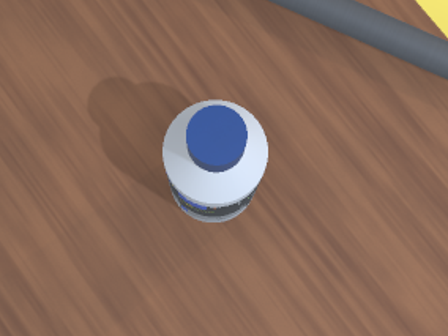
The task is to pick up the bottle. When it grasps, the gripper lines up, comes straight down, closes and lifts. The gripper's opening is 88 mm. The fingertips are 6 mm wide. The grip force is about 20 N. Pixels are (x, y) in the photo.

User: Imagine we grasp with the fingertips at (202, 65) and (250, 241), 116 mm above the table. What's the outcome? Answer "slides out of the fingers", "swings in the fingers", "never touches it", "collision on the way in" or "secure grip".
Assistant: secure grip
